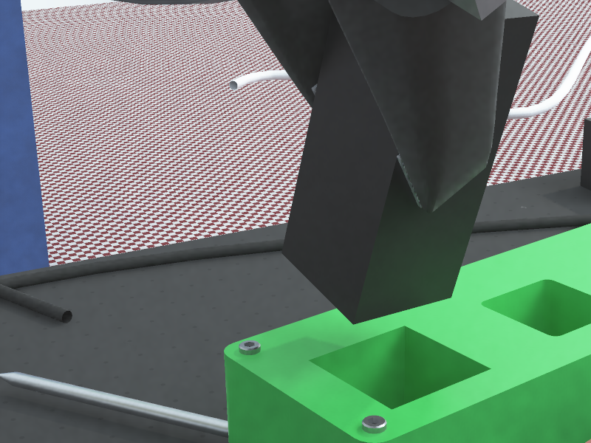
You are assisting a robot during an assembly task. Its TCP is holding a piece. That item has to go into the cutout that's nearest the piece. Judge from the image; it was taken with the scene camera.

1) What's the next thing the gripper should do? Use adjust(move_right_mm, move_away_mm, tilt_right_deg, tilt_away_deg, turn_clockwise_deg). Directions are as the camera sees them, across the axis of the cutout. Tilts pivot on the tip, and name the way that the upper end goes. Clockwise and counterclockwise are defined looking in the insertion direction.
adjust(7.1, -12.6, -13, 11, -1)
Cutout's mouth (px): (398, 364)
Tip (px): (365, 275)
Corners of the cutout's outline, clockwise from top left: (308, 360), (404, 325), (491, 368), (391, 409)
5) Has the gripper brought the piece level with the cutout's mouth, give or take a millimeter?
No
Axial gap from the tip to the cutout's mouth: 15.5 mm
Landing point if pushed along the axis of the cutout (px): (366, 338)
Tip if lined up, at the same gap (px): (399, 298)
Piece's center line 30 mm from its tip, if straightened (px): (365, 145)
